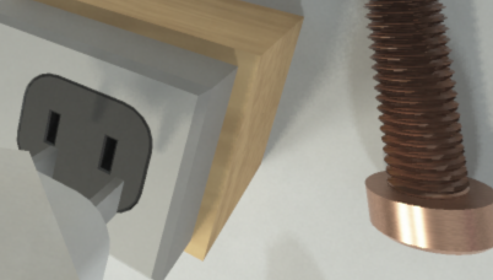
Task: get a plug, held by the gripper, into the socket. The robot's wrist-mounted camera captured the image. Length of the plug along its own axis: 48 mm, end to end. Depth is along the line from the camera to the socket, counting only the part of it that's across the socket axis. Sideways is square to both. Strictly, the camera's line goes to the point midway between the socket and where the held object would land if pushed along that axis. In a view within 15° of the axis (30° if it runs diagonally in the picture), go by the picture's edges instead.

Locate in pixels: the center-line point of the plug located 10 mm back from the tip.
[56, 199]

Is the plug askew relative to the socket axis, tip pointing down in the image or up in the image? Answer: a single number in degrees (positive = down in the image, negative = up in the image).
0.1

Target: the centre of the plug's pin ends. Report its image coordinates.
[83, 177]

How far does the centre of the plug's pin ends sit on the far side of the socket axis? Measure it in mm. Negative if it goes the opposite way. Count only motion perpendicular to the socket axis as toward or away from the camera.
-4

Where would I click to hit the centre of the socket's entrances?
[78, 141]

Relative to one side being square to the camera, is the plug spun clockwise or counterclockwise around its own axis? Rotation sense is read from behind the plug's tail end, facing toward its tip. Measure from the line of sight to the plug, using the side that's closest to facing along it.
Counterclockwise

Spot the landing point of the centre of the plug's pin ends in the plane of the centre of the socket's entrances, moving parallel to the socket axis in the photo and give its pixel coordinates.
[111, 155]

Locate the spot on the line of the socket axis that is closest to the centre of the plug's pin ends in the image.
[49, 160]

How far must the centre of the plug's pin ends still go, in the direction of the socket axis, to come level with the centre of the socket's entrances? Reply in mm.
12 mm
